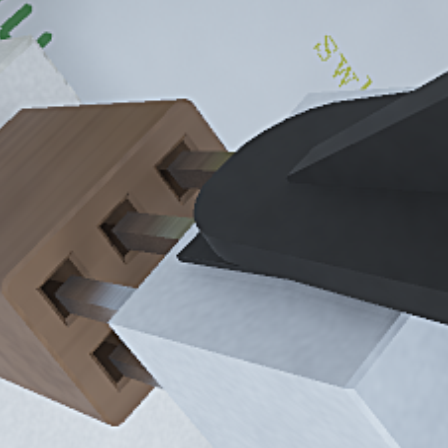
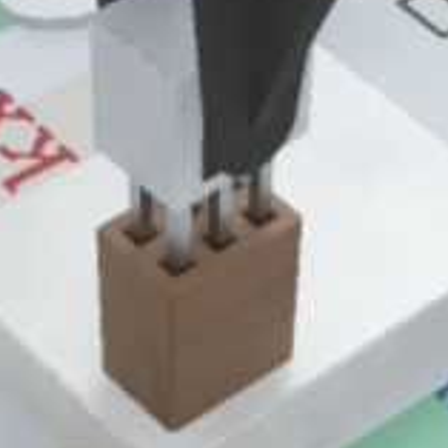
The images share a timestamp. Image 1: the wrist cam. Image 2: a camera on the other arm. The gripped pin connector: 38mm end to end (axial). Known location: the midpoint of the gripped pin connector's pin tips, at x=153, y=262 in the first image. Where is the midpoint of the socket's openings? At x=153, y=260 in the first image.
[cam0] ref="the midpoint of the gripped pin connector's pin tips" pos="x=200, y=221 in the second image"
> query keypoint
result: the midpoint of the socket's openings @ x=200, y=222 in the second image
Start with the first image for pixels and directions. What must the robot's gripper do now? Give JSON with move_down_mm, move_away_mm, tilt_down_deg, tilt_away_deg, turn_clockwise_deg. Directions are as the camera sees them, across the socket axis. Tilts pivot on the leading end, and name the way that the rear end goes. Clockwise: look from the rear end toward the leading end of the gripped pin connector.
{"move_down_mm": -0.1, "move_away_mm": 0.1, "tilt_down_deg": 0, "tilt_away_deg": 0, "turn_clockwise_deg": 2}
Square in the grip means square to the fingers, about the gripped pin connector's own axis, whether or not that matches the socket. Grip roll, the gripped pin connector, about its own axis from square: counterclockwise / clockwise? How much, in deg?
Counterclockwise, 3°
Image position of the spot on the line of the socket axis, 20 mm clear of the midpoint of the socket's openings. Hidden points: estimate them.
x=319, y=288
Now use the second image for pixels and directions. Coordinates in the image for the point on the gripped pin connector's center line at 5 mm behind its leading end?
x=201, y=195
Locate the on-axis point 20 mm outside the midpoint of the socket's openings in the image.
x=201, y=115
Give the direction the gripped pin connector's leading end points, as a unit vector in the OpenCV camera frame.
[-0.06, 0.56, 0.83]
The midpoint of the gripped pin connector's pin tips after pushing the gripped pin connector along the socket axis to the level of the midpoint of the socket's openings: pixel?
x=200, y=221
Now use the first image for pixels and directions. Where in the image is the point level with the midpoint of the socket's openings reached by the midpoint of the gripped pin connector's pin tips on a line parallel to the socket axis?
x=152, y=261
